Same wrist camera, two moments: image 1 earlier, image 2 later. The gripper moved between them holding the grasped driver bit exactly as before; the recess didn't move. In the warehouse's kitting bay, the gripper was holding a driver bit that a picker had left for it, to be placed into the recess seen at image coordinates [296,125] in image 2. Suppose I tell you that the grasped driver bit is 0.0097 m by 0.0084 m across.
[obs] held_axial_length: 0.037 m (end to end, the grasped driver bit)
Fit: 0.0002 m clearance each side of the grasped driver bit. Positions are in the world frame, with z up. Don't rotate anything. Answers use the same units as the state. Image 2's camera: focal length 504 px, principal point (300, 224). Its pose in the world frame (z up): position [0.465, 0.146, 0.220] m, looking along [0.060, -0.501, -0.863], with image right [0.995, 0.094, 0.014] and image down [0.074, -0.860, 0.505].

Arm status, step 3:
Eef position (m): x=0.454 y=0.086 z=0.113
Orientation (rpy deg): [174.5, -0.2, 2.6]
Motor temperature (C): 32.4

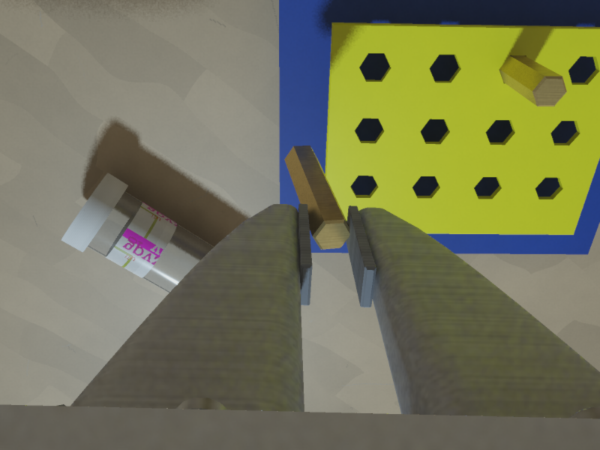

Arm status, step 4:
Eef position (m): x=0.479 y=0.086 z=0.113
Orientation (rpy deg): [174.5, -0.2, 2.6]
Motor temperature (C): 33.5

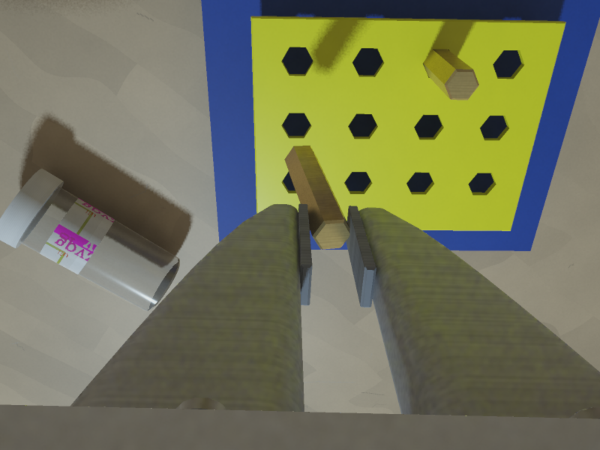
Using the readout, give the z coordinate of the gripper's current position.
0.113 m
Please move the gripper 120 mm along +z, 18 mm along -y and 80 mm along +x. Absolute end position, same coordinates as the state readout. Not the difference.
x=0.559 y=0.068 z=0.233
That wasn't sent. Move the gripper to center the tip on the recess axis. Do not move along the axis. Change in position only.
x=-0.001 y=0.000 z=0.000
